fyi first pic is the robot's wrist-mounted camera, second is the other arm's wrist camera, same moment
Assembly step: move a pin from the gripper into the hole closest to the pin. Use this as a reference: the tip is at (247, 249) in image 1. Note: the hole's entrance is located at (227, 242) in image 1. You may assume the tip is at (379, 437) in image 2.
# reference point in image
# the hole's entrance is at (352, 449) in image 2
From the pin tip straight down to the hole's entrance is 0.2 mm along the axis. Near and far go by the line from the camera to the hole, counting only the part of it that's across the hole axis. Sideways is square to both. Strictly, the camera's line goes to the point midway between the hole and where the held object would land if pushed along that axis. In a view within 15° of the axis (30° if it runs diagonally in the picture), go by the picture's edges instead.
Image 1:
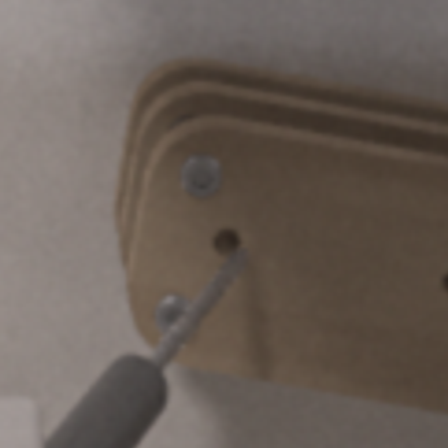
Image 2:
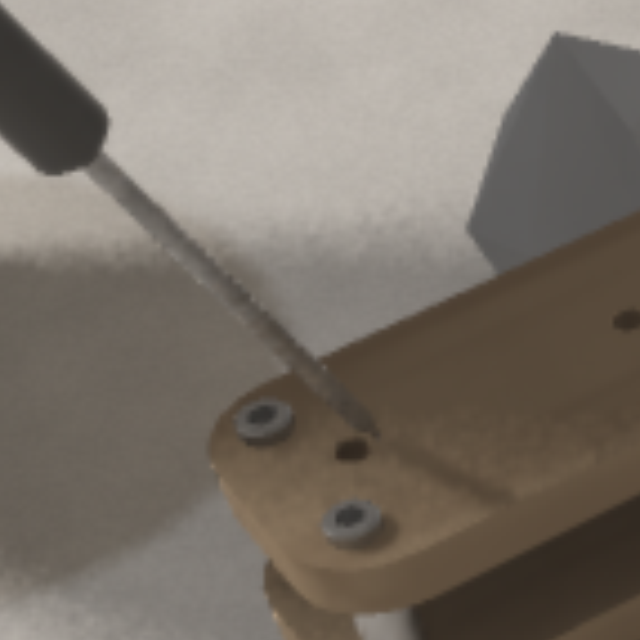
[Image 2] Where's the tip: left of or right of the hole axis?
right
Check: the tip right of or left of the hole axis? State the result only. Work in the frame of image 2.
right
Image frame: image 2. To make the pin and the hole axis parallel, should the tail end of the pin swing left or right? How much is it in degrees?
right, 19°
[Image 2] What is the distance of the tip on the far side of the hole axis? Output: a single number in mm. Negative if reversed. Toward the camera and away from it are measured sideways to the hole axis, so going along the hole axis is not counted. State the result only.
0.3
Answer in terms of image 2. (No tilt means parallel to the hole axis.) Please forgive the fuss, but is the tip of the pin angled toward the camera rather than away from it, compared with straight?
No
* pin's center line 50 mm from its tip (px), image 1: (99, 434)
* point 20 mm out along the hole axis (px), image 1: (248, 309)
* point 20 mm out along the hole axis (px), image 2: (279, 244)
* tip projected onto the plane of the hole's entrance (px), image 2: (380, 439)
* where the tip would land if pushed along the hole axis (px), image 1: (247, 248)
